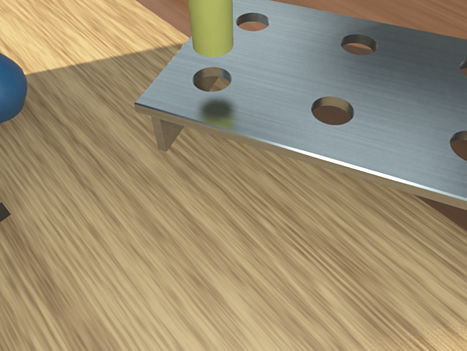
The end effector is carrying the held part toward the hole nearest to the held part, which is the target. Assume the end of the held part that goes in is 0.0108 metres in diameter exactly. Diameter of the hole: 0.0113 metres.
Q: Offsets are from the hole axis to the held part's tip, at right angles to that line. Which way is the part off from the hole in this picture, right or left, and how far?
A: Right, 0.9 mm
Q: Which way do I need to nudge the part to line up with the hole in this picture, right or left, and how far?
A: Left, 0.9 mm
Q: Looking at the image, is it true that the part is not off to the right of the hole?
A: No
